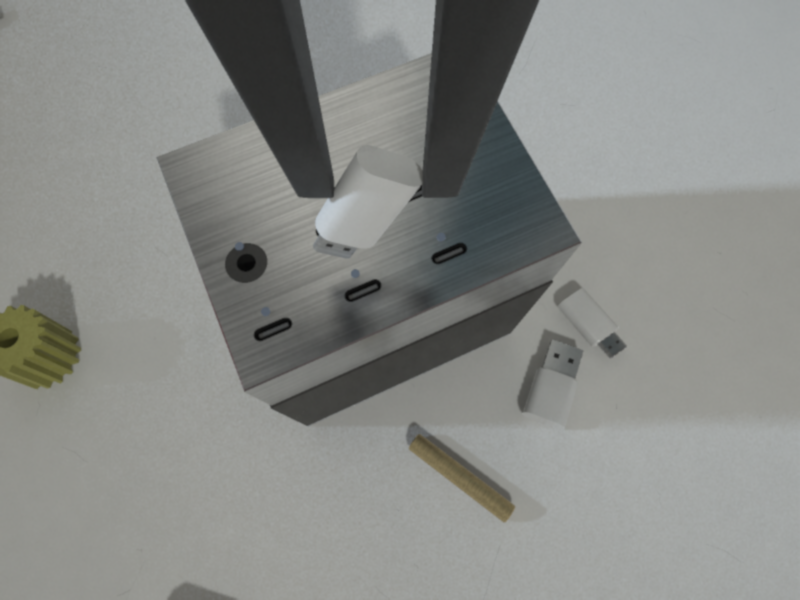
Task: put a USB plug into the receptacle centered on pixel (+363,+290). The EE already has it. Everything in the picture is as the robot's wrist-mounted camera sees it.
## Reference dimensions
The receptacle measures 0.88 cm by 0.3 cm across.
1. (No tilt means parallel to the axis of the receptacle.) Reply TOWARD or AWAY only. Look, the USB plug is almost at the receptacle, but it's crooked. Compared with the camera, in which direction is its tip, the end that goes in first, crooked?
TOWARD

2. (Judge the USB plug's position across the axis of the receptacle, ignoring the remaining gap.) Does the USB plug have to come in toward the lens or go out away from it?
in

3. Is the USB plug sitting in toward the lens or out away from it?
out

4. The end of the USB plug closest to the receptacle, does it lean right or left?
It leans left.

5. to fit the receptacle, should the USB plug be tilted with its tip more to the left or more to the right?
right

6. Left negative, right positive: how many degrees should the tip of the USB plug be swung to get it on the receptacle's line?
29.4°

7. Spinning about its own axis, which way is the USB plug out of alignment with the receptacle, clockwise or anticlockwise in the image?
It's out clockwise.

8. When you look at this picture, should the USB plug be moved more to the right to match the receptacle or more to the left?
right
